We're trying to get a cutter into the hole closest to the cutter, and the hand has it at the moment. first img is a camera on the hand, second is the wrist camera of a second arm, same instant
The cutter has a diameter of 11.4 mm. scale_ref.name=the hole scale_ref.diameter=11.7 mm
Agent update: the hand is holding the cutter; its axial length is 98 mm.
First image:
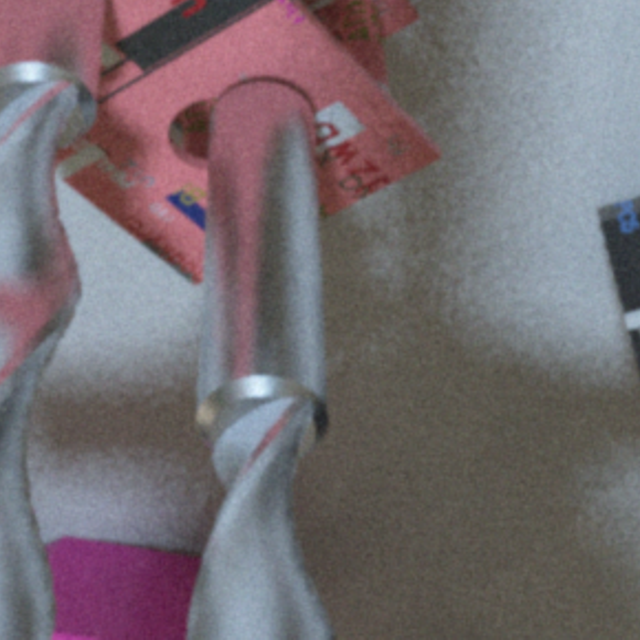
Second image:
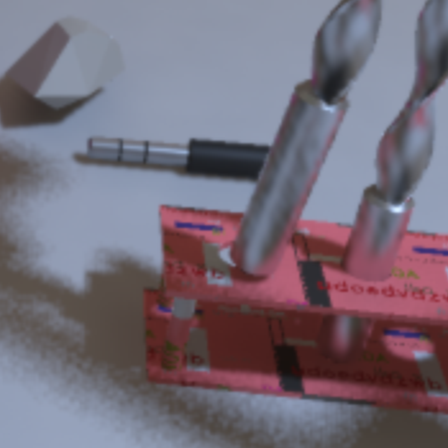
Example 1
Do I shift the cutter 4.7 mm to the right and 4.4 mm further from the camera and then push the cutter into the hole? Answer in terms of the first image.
Not yet. That move goes the wrong way. Tilt the cutter's rear end 7° further from the camera, pivoting on its leading end. Shift the cutter 4.7 mm to the left and 4.4 mm further from the camera. Then guide it straight in.
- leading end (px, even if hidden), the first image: (262, 117)
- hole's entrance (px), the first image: (220, 135)
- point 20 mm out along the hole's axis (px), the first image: (221, 273)
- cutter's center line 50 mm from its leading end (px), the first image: (262, 488)
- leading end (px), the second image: (251, 263)
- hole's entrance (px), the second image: (244, 254)
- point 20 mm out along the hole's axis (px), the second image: (263, 178)
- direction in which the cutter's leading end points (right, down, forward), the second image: [-0.18, 0.72, 0.67]
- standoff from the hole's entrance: 1.9 mm
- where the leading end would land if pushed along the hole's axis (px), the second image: (250, 270)
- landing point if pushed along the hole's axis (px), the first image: (261, 106)
